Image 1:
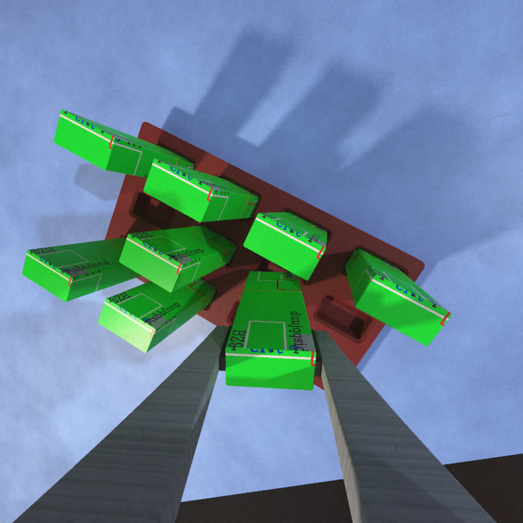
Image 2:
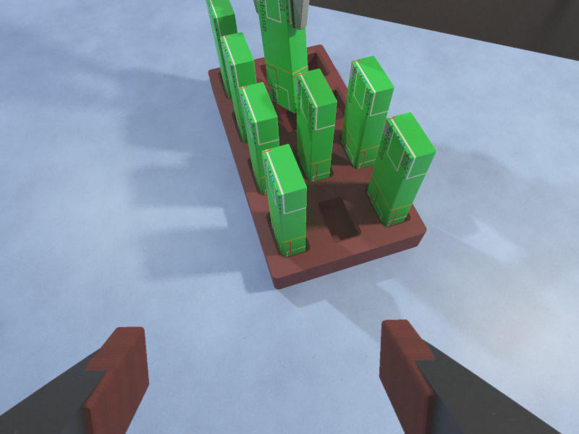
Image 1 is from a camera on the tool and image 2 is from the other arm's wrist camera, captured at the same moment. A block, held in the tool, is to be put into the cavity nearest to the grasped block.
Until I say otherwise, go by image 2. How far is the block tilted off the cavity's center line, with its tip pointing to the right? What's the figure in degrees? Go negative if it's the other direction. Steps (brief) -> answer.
Tip at (289, 102)
50 mm back along its center line: (283, 38)
If it were straight, that would be at (288, 45)
The difference has a component of 4.4 px to the left
At about 1.48 px/mm, that's 4.4 / 1.48 = 3.0 mm
Its rear end leans asin(3.0 / 50) = 3° that way, so its tip points to the right
=> 3
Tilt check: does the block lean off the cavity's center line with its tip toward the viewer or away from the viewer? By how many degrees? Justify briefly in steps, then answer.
Tip at (289, 102)
50 mm back along its center line: (283, 38)
If it were straight, that would be at (288, 45)
The difference has a component of 9.3 px away from the viewer
At about 0.95 px/mm, that's 9.3 / 0.95 = 9.8 mm
Its rear end leans asin(9.8 / 50) = 11° that way, so its tip points toward the viewer
=> 11° toward
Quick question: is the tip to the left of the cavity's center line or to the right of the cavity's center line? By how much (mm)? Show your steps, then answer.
Tip at (289, 102), cavity at (292, 113)
Gap along the axis ≈ 12.3 mm
Pushed straight in, it lands at (290, 114)
Its miss has a component of 1.8 px to the left
Scale that way ≈ 1.24 px/mm
Offset = 1.8 / 1.24 = 1.5 mm
=> 1.5 mm left
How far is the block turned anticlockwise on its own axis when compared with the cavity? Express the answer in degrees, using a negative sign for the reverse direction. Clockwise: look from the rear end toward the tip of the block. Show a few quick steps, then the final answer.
Across its tip, its midline runs from (282, 106) to (297, 98)
Matched to the cavity, that would run from (280, 104) to (299, 100)
So it's rolled about 24° anticlockwise
=> 24
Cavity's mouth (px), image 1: (275, 280)
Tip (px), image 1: (272, 283)
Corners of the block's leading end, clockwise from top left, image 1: (249, 270), (297, 272), (296, 295), (248, 293)
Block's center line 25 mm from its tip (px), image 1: (272, 299)
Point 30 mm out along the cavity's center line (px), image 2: (291, 84)
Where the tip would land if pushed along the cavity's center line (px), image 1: (276, 278)
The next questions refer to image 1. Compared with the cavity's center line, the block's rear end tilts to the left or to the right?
Right
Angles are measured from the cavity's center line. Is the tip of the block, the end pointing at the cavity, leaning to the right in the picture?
No
